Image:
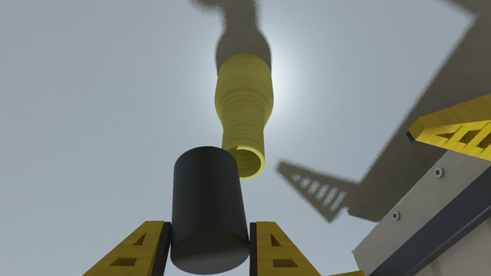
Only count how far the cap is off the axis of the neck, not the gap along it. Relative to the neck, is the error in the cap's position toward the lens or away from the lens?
Toward the lens

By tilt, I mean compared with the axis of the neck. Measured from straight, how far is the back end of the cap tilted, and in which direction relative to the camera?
3°, away from the camera

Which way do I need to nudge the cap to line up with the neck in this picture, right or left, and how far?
Right, 12 mm

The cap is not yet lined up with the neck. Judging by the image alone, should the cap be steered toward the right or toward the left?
Toward the right

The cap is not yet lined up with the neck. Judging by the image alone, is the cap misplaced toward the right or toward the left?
Toward the left

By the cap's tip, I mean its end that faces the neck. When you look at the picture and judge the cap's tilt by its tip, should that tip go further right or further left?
The tip should go further right.

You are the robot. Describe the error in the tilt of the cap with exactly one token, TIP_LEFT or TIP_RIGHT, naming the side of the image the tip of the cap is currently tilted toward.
TIP_LEFT
